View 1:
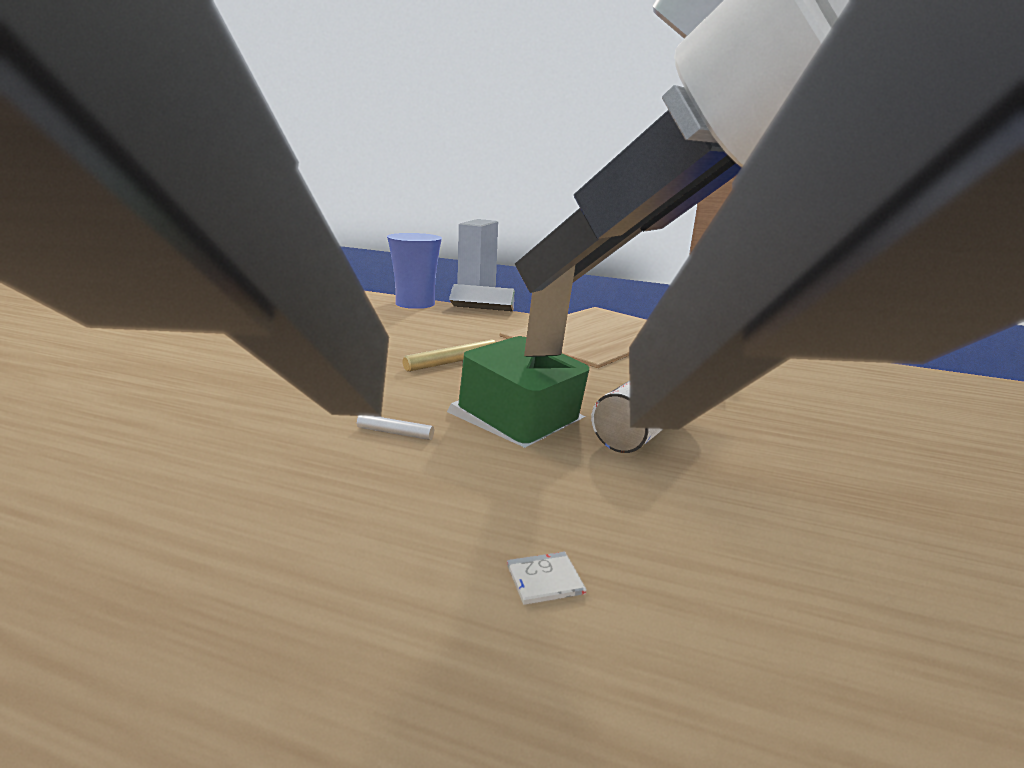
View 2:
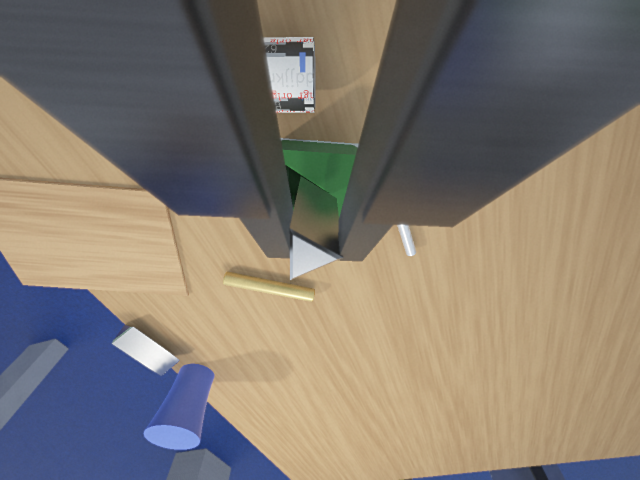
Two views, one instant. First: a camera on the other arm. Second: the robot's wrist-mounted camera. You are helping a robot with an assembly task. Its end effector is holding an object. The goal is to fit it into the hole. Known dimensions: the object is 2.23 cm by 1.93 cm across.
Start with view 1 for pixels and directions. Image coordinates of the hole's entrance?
(546, 361)

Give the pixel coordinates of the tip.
(538, 352)

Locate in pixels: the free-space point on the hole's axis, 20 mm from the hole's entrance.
(552, 328)

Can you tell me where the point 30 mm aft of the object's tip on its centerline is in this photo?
(545, 301)

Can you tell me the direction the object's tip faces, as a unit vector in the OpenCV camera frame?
[-0.11, 0.90, 0.42]

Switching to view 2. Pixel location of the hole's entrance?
(298, 190)

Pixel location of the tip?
(312, 196)

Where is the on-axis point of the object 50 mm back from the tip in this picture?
(308, 243)

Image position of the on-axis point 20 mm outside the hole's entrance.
(295, 202)

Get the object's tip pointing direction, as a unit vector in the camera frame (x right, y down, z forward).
[0.01, -0.49, 0.87]

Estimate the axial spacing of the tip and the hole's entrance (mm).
7.1 mm

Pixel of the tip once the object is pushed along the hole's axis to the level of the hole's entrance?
(313, 192)

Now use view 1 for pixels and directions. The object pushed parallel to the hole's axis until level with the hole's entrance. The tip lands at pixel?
(536, 364)

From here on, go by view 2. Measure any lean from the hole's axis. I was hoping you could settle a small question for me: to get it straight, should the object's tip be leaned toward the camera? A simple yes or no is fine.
No

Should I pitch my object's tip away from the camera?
Yes.

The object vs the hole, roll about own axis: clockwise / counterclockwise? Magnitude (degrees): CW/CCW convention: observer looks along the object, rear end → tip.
Counterclockwise, 1°

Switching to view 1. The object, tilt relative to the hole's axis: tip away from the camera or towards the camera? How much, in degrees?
Towards, 1°
